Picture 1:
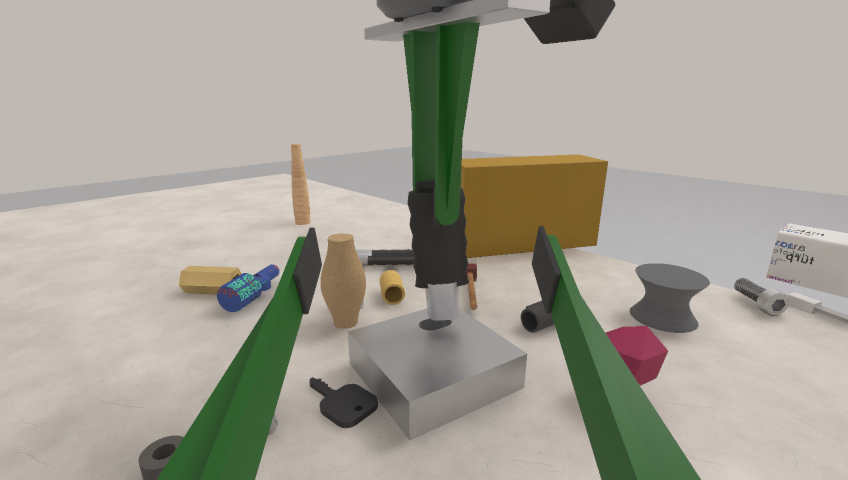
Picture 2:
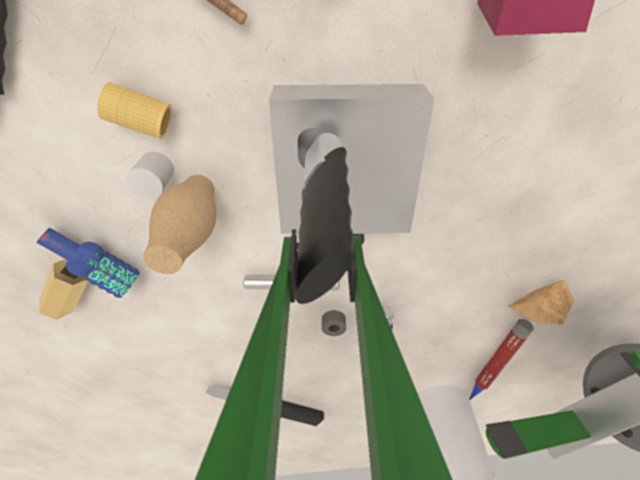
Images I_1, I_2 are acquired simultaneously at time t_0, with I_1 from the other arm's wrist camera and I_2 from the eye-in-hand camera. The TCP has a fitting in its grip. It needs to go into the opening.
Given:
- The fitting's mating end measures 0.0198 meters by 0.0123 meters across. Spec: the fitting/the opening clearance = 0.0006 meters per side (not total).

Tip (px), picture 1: (444, 315)
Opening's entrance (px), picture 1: (435, 322)
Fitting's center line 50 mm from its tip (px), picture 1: (438, 236)
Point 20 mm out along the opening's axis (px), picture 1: (435, 292)
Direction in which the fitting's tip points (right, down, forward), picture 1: [0.08, 0.93, 0.36]
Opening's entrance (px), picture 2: (312, 150)
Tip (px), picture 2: (323, 151)
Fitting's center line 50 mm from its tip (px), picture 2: (322, 222)
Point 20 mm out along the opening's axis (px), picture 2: (311, 170)
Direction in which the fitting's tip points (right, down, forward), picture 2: [0.01, -0.68, 0.73]
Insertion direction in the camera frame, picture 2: [0.00, -0.61, 0.79]
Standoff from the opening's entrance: 6.9 mm
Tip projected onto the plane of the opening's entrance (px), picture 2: (323, 144)
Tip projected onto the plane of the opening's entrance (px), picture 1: (444, 325)
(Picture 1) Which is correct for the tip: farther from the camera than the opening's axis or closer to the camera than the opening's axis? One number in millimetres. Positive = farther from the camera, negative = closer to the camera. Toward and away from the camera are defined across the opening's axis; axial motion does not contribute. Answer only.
-2.7
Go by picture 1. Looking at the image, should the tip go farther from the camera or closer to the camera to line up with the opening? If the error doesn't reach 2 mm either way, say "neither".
Farther
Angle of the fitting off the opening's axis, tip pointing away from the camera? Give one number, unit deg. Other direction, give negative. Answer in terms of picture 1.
+2
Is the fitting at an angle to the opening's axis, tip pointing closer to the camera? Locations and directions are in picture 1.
No
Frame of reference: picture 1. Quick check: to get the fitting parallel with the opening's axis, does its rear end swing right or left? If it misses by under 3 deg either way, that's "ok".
Right
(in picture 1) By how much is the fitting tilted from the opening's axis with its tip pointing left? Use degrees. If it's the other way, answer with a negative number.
-4
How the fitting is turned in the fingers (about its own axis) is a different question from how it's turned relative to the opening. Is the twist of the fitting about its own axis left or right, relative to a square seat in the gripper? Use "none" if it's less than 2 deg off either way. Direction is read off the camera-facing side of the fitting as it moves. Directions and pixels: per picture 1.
Left
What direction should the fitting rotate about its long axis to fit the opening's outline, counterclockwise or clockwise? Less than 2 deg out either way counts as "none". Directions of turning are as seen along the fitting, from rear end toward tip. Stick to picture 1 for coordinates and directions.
Counterclockwise
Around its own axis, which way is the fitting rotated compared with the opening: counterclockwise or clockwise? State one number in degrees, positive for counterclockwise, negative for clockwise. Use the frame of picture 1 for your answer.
-32
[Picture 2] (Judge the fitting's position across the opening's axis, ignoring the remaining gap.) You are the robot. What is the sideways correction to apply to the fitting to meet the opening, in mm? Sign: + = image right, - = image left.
-5.1 mm
